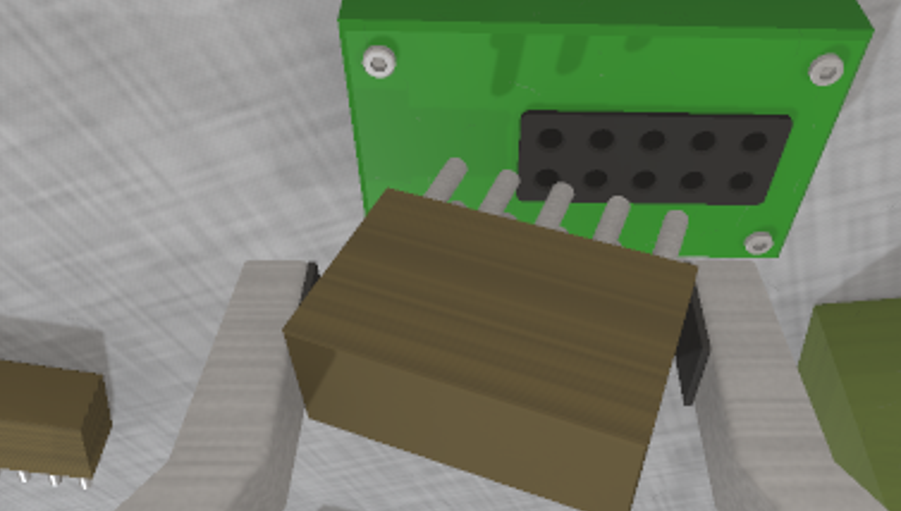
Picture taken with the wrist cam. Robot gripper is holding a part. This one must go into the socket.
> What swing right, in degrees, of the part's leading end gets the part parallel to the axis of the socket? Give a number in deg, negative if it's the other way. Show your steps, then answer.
Leading end at [561, 213]
30 mm back along its center line: [486, 368]
If it were straight, that would be at [575, 386]
The difference has a component of 84.9 px left
At about 8.38 px/mm, that's 84.9 / 8.38 = 10.1 mm
Its rear end leans asin(10.1 / 30) = 20° that way, so its leading end points right
=> -20

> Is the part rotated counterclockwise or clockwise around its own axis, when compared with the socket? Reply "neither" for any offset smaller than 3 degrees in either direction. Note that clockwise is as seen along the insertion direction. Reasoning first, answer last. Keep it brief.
Across its leading end, its midline runs from [448, 185] to [682, 243]
Matched to the socket, that would run from [448, 183] to [681, 245]
So it's rolled about 1° counterclockwise
=> neither

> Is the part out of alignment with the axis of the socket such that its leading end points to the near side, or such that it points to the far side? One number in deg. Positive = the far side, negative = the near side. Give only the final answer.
6

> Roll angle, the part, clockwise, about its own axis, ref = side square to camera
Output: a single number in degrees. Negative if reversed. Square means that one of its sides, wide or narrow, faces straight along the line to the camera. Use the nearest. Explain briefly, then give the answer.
Across its leading end, its midline runs from [448, 185] to [682, 243]
Square to the camera, that would run from [451, 161] to [671, 266]
So it's rolled about 16° counterclockwise
=> -16

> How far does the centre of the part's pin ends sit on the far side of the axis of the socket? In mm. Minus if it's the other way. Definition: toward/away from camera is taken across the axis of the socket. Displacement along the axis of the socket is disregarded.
-6.6

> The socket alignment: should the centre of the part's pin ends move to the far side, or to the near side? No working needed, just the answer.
far side

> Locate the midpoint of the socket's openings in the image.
[648, 162]

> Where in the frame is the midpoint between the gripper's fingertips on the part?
[499, 291]

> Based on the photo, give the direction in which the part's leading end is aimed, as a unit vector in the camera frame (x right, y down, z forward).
[0.35, -0.68, 0.64]

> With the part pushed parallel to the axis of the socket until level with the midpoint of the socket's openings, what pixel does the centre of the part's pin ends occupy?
[555, 145]

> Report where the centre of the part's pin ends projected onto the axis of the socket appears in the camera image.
[662, 230]

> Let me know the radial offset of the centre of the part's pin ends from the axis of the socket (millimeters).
15.5
